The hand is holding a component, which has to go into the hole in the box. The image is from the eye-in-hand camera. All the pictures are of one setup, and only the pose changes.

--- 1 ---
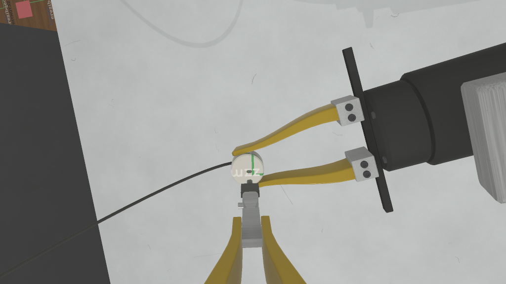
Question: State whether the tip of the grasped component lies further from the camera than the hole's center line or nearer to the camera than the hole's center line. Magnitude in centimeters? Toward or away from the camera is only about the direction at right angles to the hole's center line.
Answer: 0.00 cm
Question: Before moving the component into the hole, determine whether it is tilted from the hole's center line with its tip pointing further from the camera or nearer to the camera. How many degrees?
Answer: 0°

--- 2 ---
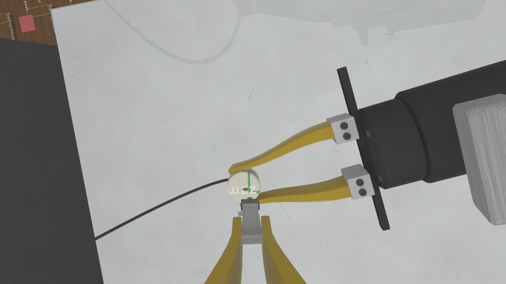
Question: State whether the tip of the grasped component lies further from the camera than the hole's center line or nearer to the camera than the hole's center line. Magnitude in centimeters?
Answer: 0.01 cm nearer
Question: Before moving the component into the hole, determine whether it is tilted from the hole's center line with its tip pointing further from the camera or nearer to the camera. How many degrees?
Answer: 8° further

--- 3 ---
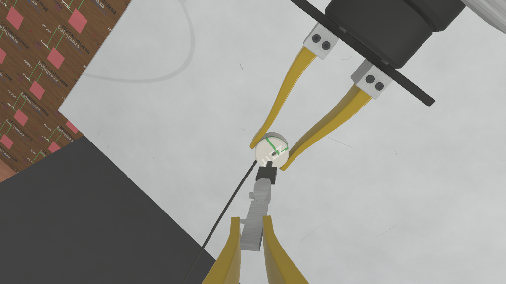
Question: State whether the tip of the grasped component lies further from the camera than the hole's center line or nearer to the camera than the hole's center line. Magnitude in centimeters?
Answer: 0.15 cm nearer
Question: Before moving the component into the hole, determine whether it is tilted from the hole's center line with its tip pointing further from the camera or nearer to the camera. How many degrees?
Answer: 7° nearer

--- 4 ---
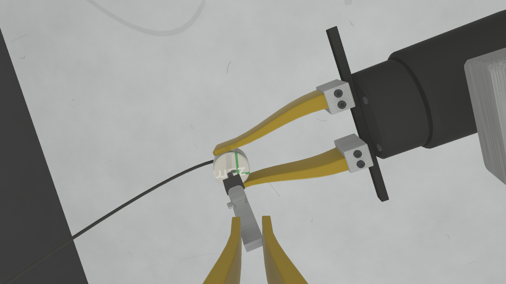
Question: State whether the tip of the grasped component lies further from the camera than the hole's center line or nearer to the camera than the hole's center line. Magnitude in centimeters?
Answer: 0.04 cm further
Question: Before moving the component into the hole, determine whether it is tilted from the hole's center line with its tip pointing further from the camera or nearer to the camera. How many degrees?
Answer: 3° nearer

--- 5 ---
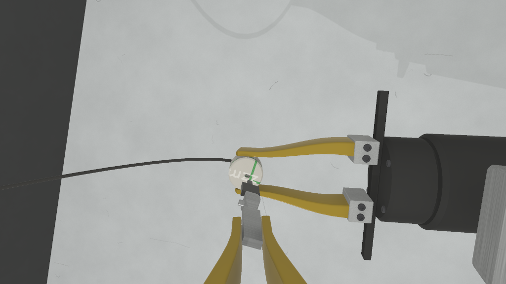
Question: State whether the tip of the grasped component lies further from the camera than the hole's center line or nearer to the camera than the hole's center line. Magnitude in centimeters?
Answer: 0.01 cm nearer
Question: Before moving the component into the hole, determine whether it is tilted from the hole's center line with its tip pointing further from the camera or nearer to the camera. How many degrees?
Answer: 0°

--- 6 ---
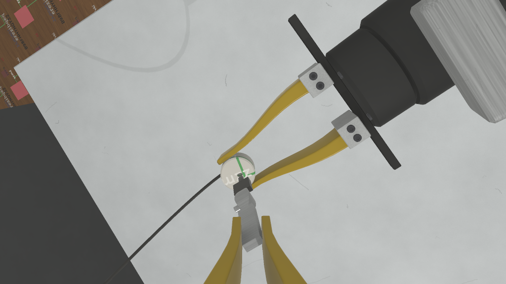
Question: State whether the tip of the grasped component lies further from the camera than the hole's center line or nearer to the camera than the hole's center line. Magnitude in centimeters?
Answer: 0.15 cm nearer
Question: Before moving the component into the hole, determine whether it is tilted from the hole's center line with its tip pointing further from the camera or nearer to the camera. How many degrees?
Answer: 2° nearer

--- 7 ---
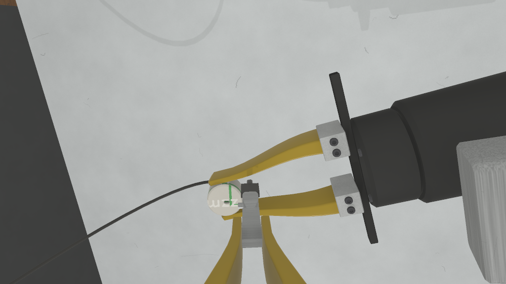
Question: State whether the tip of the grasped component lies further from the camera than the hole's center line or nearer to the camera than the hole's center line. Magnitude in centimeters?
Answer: 1.86 cm nearer
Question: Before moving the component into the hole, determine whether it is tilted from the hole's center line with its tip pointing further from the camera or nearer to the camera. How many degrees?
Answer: 7° further

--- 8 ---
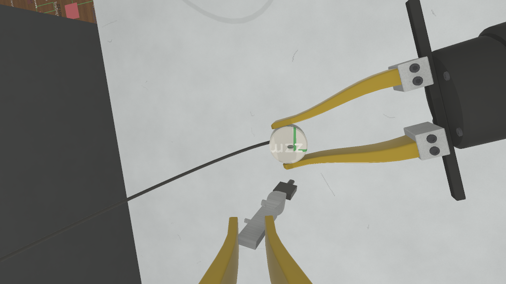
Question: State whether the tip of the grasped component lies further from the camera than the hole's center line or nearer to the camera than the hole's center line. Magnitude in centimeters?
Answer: 2.51 cm further
